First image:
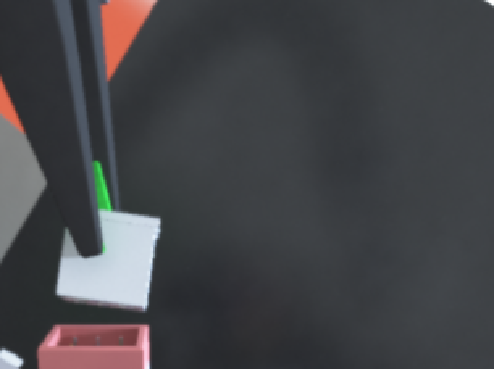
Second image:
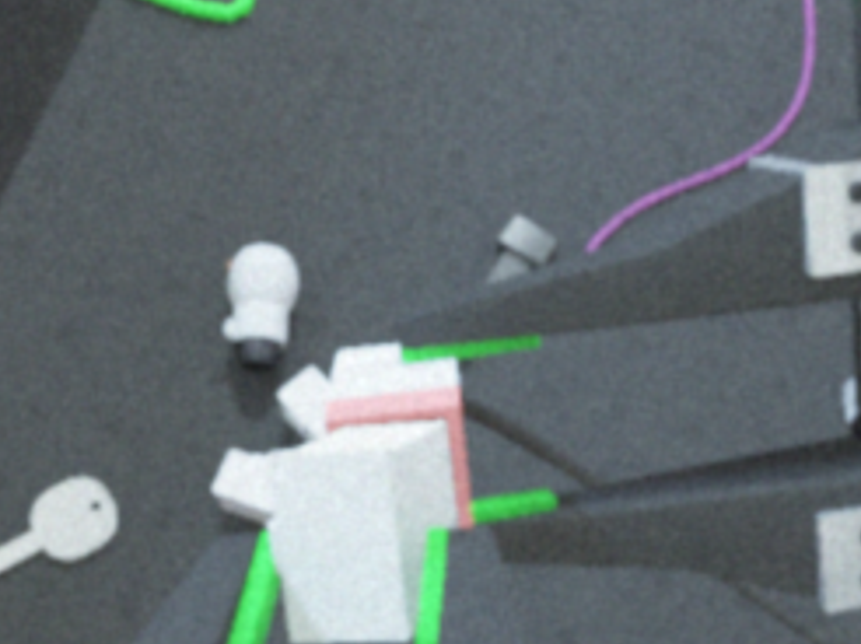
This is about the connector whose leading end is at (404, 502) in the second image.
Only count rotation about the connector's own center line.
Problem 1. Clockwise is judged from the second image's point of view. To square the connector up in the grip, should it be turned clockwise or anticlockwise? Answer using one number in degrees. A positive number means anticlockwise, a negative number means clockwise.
-5
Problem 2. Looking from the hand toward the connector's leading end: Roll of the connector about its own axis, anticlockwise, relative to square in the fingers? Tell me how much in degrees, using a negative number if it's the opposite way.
+5
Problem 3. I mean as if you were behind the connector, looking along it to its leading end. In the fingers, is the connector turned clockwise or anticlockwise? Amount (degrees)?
5° anticlockwise
